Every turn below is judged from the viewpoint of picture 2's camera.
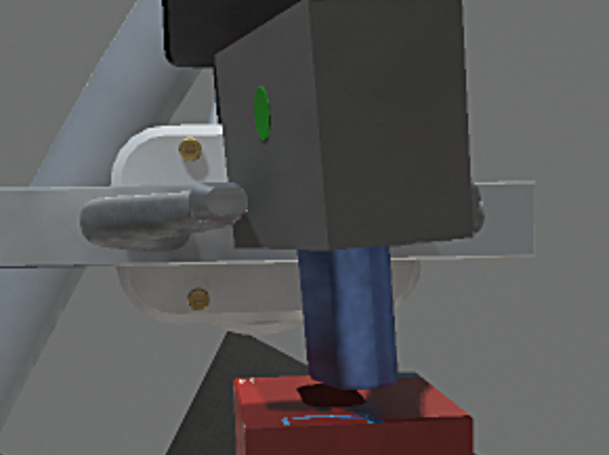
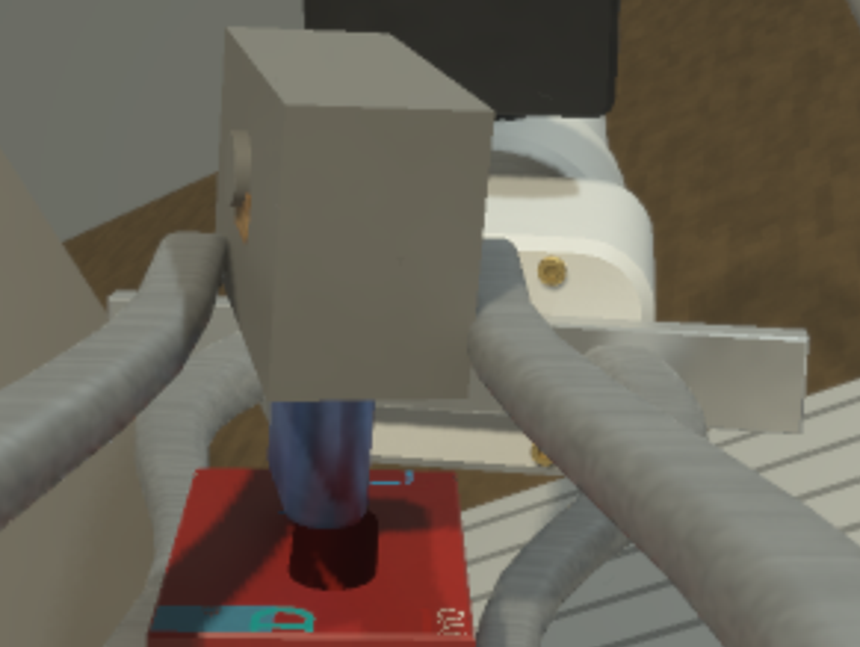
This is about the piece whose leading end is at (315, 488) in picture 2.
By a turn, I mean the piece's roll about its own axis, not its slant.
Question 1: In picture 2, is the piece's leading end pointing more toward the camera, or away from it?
Away
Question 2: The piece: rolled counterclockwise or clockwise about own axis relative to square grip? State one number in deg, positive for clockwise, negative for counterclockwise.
-12
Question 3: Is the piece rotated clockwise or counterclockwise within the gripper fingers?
Counterclockwise
